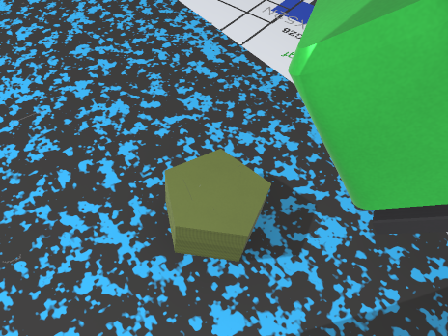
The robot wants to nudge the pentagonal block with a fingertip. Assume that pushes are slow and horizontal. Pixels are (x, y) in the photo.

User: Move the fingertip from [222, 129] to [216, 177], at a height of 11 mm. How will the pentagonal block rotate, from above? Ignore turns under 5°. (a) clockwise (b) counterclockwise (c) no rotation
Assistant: c
